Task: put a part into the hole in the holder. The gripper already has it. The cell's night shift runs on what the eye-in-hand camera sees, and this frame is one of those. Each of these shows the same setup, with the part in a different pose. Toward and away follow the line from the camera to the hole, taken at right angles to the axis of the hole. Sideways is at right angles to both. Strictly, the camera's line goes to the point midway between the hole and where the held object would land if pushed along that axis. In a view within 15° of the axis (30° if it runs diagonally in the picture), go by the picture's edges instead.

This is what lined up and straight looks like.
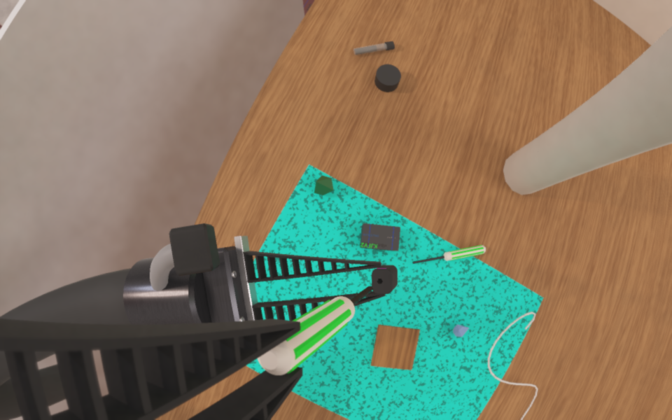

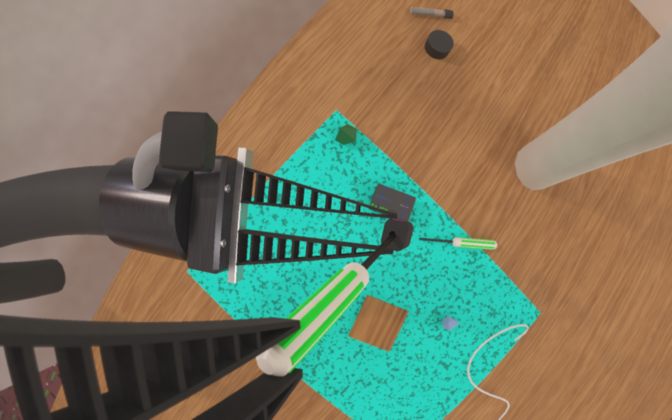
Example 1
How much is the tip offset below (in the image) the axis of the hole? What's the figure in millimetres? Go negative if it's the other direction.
1

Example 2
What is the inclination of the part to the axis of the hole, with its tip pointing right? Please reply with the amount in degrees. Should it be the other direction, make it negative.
8

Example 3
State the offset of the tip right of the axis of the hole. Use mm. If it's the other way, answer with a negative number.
1

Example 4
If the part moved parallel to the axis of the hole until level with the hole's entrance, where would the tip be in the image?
(393, 235)

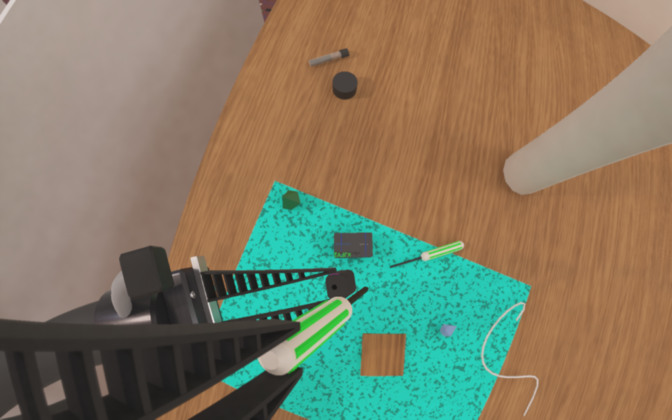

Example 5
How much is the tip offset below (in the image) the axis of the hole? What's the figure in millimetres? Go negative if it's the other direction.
-2

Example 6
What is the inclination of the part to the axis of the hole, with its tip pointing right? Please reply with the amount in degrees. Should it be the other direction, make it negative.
0

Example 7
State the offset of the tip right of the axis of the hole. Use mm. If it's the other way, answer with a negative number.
23

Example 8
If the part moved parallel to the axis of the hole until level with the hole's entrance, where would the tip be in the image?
(370, 285)

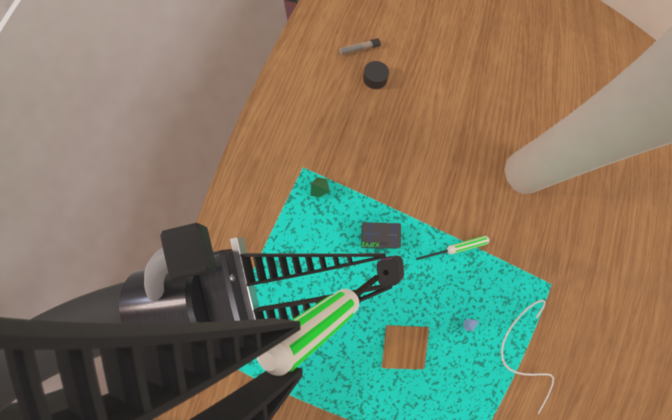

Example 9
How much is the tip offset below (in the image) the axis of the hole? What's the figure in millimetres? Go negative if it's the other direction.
1

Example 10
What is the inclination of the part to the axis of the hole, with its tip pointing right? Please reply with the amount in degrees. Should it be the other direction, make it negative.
3

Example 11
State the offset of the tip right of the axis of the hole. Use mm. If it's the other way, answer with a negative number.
-2

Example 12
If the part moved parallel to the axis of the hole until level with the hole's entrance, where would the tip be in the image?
(382, 273)

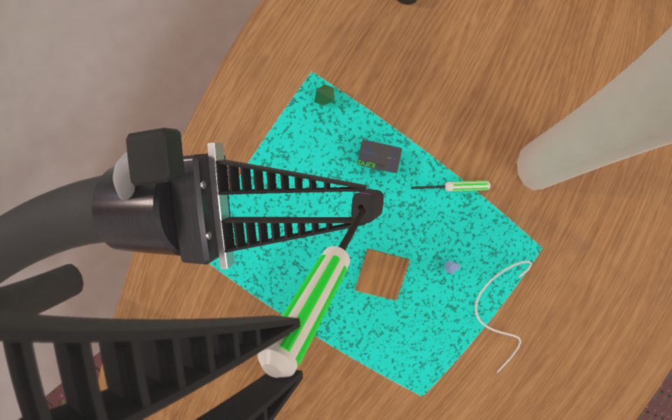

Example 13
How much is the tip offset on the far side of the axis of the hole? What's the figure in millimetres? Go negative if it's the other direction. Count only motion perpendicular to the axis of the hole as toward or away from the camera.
-3

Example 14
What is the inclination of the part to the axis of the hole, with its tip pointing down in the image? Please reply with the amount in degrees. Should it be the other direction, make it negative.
-14

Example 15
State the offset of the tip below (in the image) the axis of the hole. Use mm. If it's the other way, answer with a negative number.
2

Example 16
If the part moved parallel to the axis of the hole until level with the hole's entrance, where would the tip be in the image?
(366, 208)

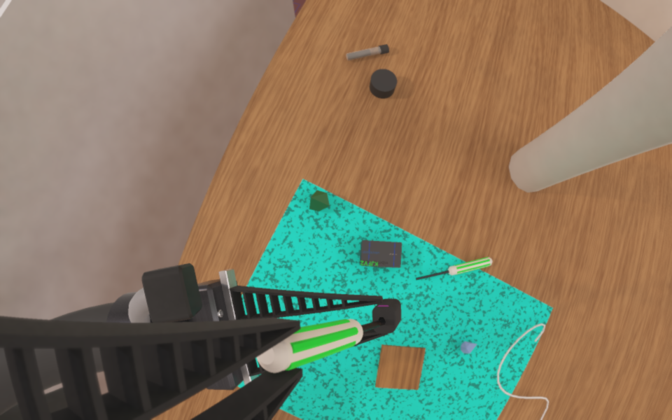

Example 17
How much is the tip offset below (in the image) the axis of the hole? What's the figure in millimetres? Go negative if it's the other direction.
1

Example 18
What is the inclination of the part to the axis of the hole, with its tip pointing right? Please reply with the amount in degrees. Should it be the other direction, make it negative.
5

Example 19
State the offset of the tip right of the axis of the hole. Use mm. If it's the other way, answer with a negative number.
1

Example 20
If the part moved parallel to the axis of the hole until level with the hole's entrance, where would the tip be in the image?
(383, 321)

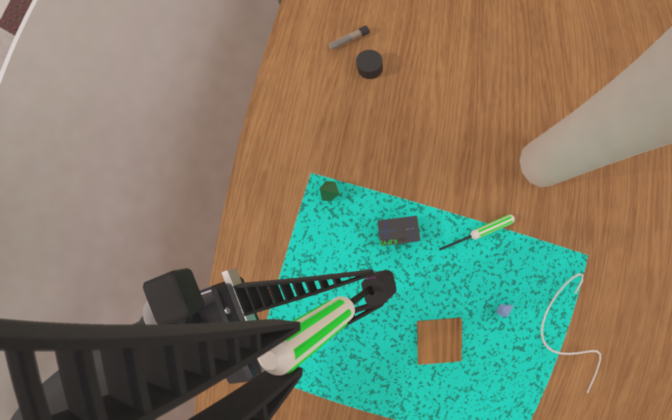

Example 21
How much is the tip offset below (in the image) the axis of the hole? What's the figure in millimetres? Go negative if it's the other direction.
-2

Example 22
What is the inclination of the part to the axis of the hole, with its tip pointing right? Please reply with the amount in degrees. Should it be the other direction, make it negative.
-7

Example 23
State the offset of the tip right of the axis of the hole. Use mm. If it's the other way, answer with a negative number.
-1

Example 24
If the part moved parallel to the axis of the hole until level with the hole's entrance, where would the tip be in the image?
(370, 288)

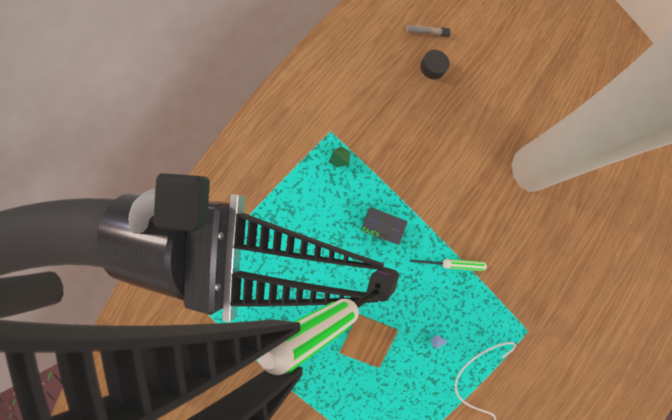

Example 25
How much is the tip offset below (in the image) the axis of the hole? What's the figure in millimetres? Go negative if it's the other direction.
4

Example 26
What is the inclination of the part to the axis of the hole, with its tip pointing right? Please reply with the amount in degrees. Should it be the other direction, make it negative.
2

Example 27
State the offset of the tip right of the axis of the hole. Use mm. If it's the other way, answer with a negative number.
-1

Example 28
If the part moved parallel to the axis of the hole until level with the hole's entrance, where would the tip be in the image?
(376, 291)
